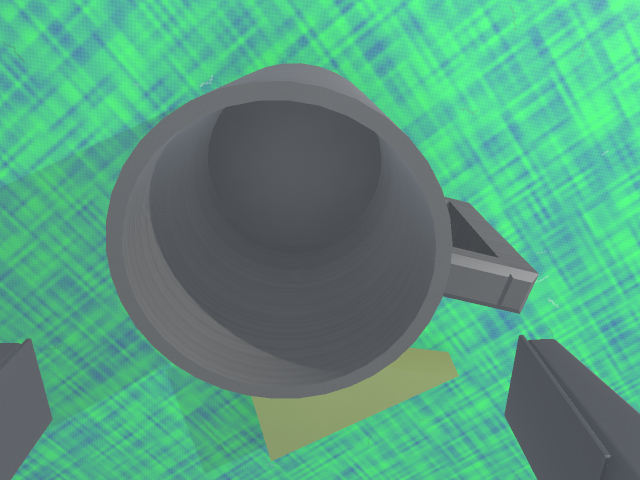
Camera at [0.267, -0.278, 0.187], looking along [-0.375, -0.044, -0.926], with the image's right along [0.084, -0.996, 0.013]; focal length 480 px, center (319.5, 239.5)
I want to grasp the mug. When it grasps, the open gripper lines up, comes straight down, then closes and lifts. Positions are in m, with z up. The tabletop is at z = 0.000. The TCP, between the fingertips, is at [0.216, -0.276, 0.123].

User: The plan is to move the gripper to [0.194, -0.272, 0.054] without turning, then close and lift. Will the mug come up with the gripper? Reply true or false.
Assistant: false

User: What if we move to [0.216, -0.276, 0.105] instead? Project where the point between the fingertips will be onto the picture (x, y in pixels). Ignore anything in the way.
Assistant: [284, 319]

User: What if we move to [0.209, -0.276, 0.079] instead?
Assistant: [288, 288]

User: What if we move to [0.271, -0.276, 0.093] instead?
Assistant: [305, 21]

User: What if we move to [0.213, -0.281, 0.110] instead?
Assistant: [304, 350]
